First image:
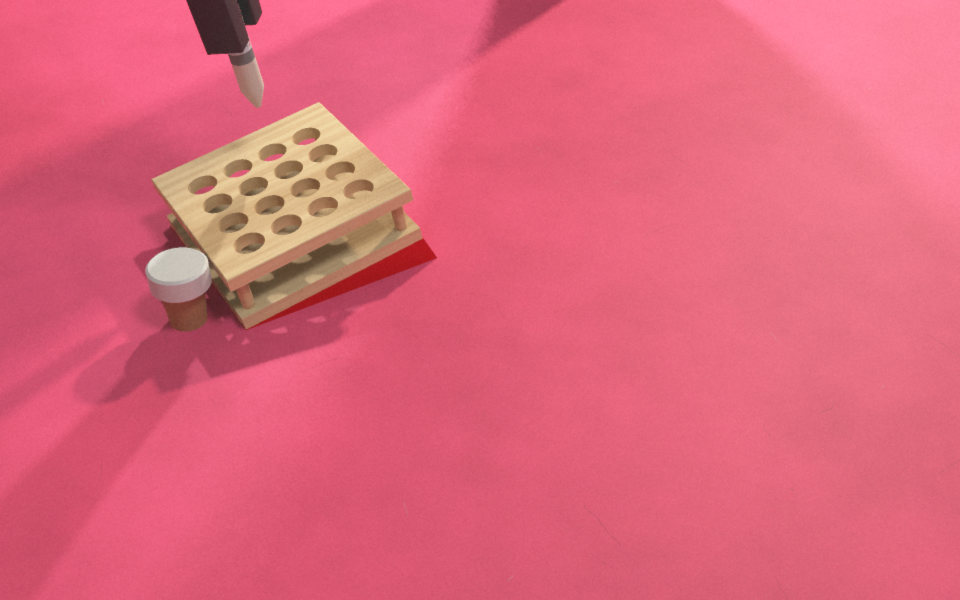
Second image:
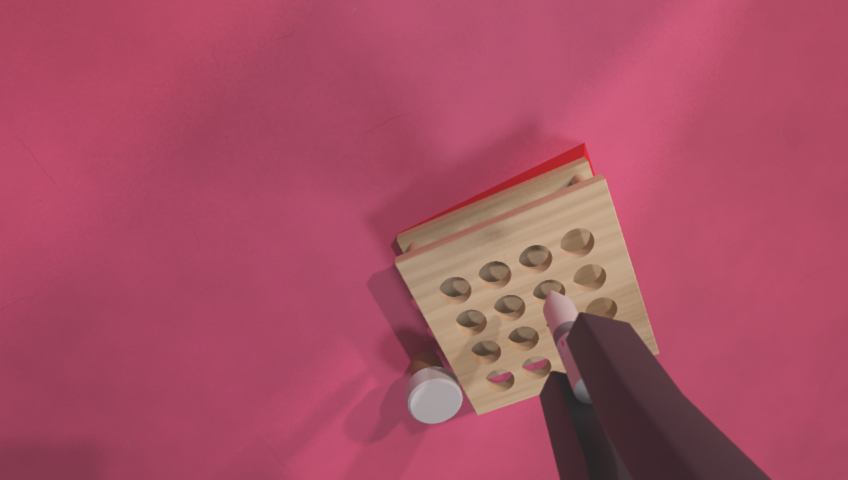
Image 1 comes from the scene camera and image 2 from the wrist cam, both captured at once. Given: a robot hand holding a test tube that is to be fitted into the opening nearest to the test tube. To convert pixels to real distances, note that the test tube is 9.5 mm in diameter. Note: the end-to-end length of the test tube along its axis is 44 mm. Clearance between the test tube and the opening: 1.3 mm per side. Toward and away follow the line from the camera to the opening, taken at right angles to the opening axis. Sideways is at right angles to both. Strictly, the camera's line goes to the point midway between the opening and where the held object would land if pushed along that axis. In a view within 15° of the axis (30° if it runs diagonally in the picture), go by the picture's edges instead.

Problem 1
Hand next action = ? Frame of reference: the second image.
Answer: It's lined up and straight, so guide it straight in.
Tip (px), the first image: (258, 106)
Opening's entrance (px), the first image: (272, 152)
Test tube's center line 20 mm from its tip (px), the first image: (244, 63)
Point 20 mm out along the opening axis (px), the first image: (258, 111)
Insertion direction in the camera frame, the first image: [0.15, 0.71, 0.69]
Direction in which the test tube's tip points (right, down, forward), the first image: [0.15, 0.71, 0.69]
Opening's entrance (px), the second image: (535, 259)
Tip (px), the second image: (551, 293)
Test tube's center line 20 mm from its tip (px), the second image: (568, 331)
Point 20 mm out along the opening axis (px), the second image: (548, 288)
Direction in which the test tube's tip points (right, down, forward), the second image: [-0.02, -0.44, 0.90]
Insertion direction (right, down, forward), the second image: [-0.02, -0.44, 0.90]
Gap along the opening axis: 22.8 mm
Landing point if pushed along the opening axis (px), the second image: (536, 260)
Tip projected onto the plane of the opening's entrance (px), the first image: (273, 152)

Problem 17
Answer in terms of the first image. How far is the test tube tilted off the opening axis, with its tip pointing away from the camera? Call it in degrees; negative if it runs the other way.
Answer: 0
